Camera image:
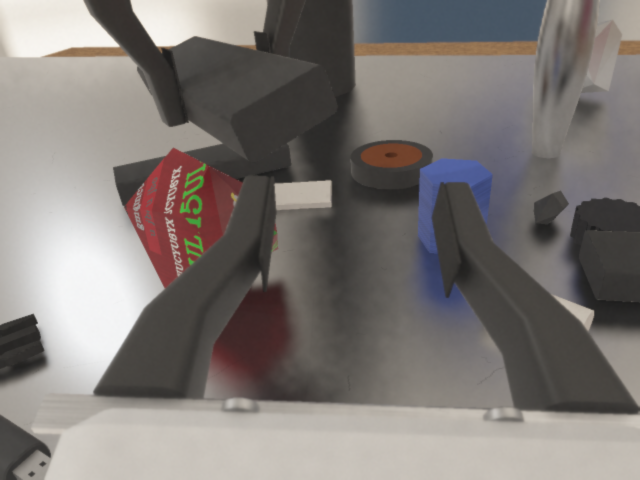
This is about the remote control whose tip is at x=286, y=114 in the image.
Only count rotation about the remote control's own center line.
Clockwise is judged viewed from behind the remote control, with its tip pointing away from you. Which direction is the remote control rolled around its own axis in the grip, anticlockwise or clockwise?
clockwise

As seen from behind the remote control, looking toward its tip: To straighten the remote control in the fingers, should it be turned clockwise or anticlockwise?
anticlockwise
